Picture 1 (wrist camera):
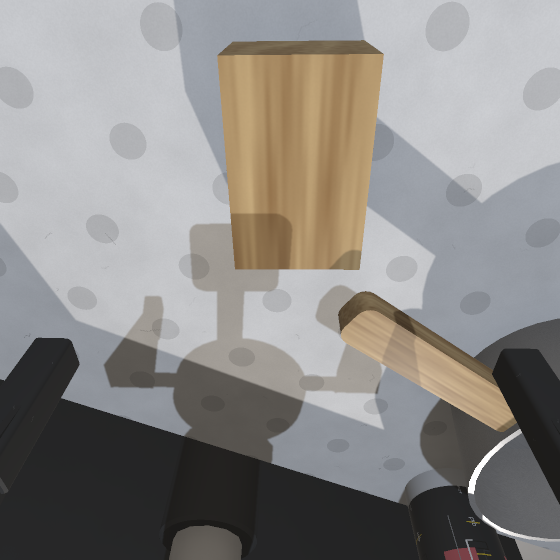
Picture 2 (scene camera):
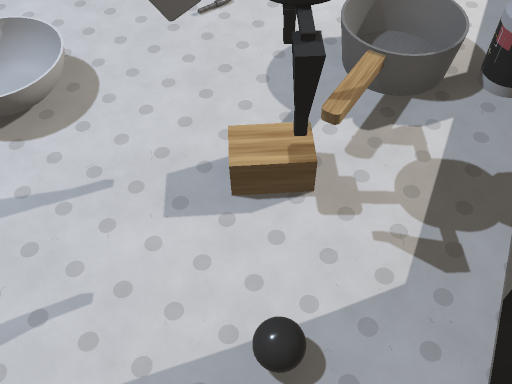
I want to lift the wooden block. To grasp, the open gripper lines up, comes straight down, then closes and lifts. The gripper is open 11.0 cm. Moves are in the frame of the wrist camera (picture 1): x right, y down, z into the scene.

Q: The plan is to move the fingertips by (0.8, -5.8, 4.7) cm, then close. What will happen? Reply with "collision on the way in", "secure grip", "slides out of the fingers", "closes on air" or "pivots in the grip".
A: closes on air

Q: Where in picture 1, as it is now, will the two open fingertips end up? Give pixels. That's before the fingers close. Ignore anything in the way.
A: (158, 176) and (453, 181)

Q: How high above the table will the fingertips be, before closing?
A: 5.3 cm
